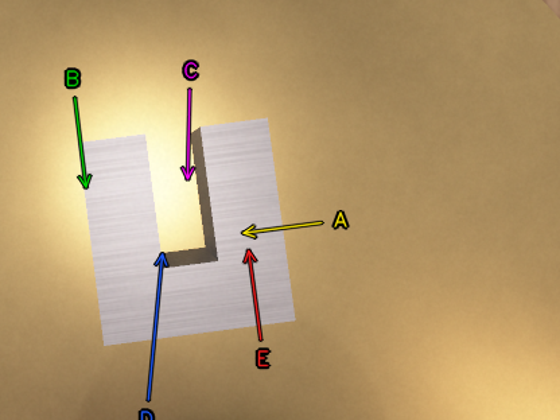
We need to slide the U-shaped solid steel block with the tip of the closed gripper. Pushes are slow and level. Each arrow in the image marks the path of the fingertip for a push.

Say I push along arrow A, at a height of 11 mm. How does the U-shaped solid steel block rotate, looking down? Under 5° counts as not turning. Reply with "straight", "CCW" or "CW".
straight
